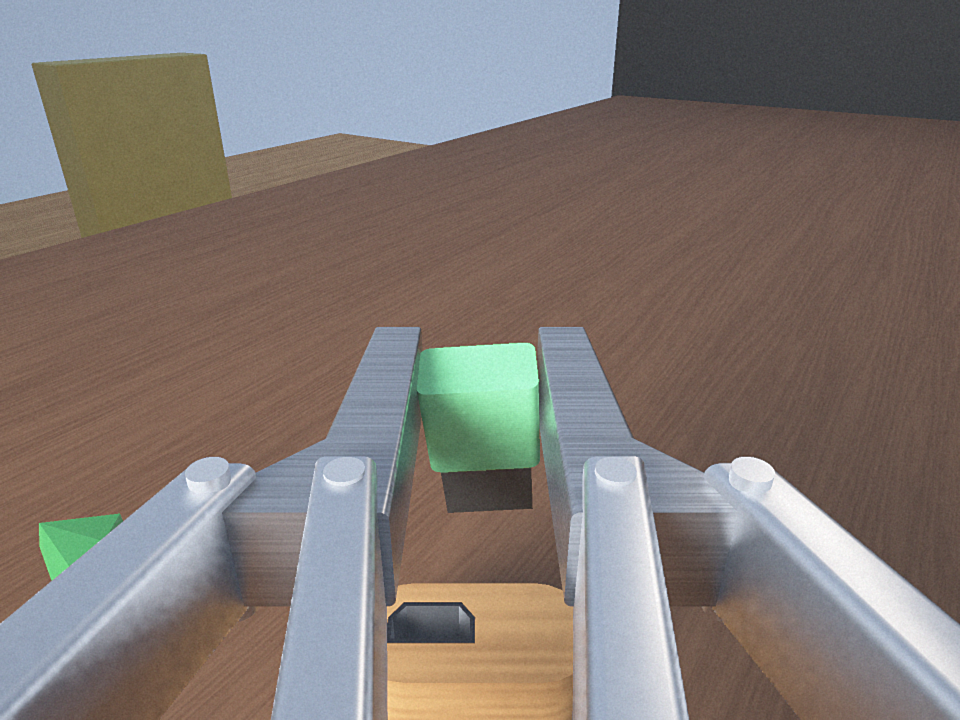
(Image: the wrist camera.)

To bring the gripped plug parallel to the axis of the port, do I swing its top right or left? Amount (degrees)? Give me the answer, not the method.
right, 4.7°

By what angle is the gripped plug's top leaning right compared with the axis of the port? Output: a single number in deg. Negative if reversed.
-4.7

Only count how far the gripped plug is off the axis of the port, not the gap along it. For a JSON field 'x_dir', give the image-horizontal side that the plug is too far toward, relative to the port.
right

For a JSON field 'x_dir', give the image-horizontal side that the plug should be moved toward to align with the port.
left

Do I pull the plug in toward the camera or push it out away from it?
Pull it in toward the camera, 3 mm.

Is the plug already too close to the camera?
No

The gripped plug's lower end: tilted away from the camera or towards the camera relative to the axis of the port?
away

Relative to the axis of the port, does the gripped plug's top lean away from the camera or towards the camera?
towards
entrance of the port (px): (431, 621)
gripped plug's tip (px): (489, 494)
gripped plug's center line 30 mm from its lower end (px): (478, 379)
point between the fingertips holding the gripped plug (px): (479, 364)
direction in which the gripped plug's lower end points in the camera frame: [0.07, 0.75, 0.65]
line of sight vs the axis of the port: 40.5°
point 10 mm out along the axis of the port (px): (429, 587)
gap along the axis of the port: 31 mm
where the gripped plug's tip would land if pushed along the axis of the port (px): (488, 608)
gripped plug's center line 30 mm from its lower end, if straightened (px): (490, 356)
